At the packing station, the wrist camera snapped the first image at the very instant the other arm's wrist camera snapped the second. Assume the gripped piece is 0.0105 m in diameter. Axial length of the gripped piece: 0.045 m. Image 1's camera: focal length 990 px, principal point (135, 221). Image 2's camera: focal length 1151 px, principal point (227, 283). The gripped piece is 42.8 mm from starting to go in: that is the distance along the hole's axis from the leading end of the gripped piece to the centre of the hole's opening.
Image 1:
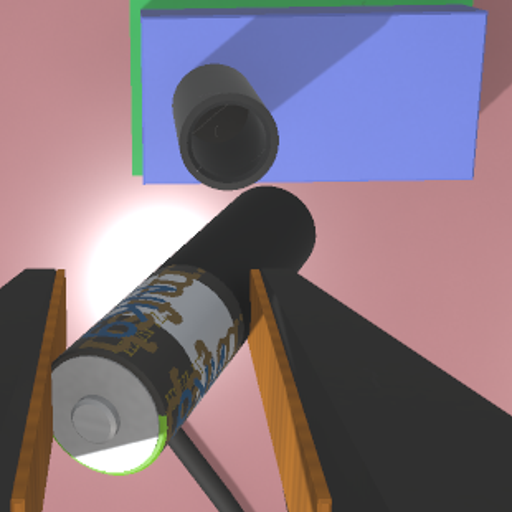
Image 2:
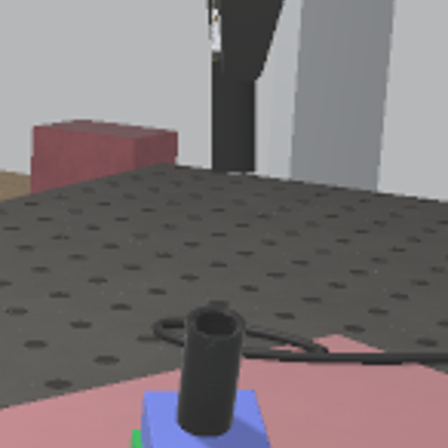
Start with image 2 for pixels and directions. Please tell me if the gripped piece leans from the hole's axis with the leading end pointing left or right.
right

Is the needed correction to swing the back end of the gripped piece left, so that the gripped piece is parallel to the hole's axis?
no

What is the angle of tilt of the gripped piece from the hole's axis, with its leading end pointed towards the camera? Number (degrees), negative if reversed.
23

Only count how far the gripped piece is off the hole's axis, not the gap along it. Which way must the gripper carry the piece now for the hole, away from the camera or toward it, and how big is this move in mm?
Away from the camera, 1.0 mm.

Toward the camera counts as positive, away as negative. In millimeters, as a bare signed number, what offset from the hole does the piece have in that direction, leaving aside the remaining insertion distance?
1.0
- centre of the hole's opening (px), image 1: (229, 142)
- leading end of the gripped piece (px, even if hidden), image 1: (270, 229)
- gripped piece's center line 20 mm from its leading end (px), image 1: (210, 295)
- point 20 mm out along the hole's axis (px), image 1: (242, 174)
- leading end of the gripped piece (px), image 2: (233, 173)
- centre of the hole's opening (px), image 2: (216, 322)
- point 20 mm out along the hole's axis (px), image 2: (224, 254)
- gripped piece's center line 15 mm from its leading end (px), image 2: (233, 108)
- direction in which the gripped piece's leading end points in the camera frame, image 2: [0.00, 0.99, 0.15]
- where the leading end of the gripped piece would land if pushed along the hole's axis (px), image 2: (214, 323)
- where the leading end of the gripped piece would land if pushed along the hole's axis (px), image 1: (234, 146)

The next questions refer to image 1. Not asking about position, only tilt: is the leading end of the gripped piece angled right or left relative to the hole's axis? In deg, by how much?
24° right

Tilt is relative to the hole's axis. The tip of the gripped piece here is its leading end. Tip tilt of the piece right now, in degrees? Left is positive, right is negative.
-24°

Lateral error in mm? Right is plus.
0.9 mm

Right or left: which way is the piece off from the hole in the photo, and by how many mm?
Right, 0.9 mm
